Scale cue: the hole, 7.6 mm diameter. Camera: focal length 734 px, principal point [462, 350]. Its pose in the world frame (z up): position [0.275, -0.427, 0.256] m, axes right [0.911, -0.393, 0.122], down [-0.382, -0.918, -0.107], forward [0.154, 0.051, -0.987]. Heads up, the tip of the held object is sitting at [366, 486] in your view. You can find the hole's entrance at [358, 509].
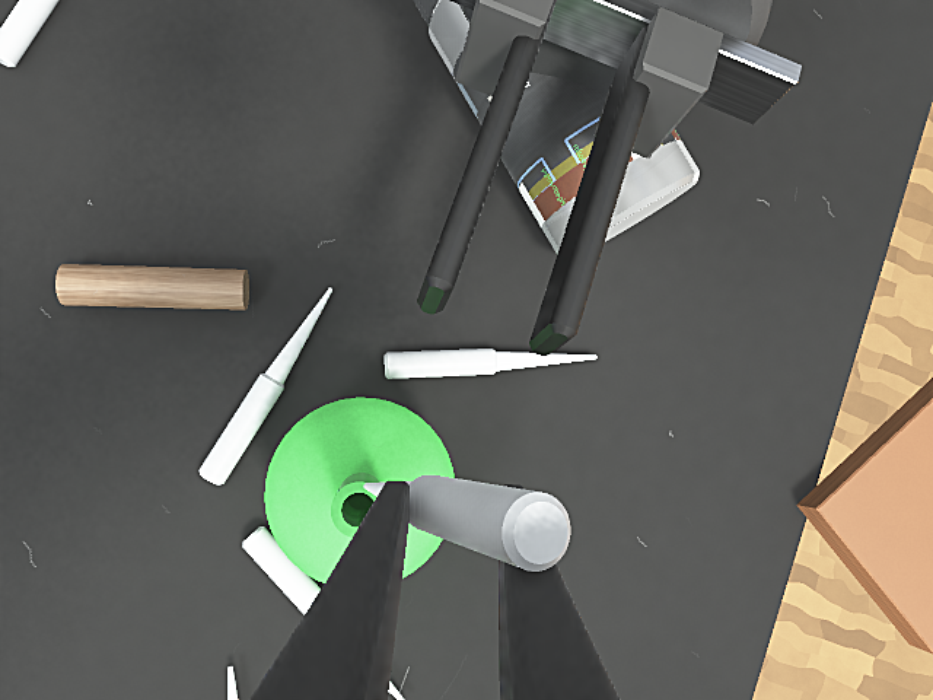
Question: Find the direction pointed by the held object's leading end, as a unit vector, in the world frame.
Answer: [-0.25, 0.11, -0.96]
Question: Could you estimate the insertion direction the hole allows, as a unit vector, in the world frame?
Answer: [0.00, 0.00, -1.00]
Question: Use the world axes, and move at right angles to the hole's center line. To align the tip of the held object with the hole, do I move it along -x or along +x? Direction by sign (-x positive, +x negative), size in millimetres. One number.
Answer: 4.0
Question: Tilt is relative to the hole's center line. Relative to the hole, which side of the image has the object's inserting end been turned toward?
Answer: Left
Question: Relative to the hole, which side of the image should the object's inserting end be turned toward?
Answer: Right
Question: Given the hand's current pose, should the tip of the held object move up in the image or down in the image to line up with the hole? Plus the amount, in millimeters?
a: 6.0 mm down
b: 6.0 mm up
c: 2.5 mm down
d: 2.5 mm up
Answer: a
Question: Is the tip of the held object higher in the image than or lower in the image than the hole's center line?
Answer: higher
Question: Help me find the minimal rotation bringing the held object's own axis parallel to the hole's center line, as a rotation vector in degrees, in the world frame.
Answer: [-6, -15, 0]
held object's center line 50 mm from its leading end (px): [459, 510]
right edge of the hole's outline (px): [375, 509]
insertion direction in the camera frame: [-0.12, 0.11, 0.99]
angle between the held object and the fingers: 39 deg
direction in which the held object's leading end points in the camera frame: [-0.39, 0.10, 0.92]
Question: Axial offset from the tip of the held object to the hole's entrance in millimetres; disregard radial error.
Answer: Can't tell exactly from nearly end-on: roughly 9 to 26 mm. A side view would help.
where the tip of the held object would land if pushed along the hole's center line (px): [367, 482]
